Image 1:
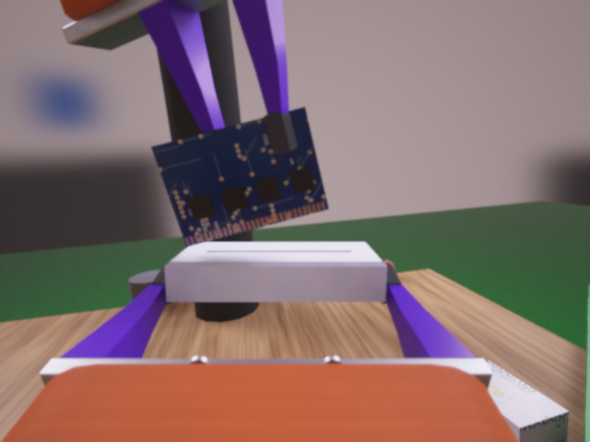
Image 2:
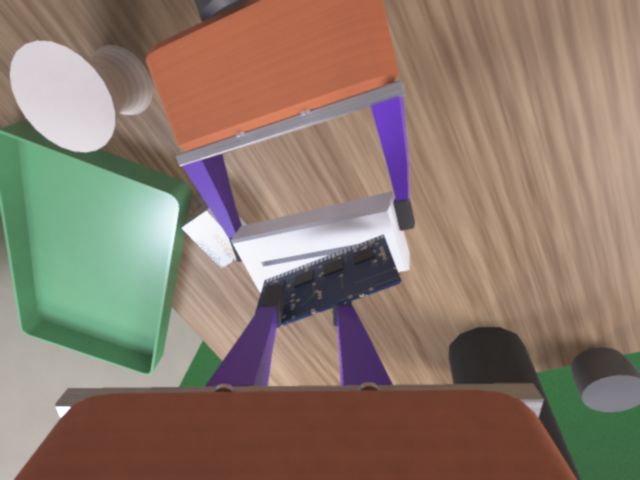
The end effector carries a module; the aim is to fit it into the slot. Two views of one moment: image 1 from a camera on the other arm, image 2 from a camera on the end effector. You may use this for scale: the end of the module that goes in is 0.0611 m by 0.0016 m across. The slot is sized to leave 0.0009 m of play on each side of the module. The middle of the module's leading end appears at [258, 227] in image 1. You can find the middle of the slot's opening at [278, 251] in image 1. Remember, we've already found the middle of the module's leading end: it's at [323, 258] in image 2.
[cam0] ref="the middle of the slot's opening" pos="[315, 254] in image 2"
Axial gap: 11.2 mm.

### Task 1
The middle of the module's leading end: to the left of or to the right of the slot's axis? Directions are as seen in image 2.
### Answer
Right
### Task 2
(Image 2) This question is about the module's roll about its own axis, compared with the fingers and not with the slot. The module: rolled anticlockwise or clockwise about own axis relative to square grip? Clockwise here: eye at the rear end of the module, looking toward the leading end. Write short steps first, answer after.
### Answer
Across its leading end, its midline runs from [267, 280] to [382, 235]
Square in the fingers, that would run from [260, 259] to [385, 257]
So it's rolled about 22° anticlockwise
Final answer: Anticlockwise
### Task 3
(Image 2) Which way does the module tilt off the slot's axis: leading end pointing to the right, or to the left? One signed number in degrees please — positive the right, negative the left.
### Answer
-8
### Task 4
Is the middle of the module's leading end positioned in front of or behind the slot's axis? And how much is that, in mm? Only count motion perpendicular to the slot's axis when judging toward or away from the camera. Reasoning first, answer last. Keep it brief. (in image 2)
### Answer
Image 2: leading end at [323, 258], slot at [315, 254]
Image 1: leading end at [258, 227], slot at [278, 251]
Let g be the gap along the axis, d the offset away from image 2's camera, and s the offset to the right in image 2
s ≈ 4.4 mm
In image 2 it looks 0.5 mm out along the axis: 0.62 g + 0.78 d - 0.01 s = 0.5
In image 1 it looks 9.9 mm out along the axis: 0.97 g + 0.19 d + 0.15 s = 9.9
Solving: g = 11.1 mm, d = -8.1 mm
Final answer: 8.1 mm in front
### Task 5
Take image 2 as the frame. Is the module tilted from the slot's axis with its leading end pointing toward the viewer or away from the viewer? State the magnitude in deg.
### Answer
13° away
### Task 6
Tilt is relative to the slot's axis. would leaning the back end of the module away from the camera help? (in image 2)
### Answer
yes
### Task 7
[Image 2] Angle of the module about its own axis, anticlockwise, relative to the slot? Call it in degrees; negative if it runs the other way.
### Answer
4
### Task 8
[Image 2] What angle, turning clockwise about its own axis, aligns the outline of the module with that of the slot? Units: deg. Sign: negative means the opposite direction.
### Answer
4
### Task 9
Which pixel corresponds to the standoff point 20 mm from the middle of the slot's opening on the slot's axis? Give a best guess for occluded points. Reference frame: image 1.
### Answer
[278, 205]
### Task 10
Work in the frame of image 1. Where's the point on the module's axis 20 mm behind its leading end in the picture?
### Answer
[244, 181]
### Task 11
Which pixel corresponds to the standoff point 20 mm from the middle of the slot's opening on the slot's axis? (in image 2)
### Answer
[305, 279]
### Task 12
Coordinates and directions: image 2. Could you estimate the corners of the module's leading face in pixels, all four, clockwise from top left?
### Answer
[266, 278], [381, 234], [382, 237], [267, 281]
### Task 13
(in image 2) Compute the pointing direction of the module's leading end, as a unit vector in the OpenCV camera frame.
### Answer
[0.01, -0.40, 0.91]
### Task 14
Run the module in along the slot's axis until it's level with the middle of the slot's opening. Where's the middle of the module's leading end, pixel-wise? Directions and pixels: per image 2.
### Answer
[327, 245]
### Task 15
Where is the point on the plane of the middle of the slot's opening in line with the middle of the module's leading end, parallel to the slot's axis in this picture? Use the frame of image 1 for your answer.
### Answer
[258, 253]
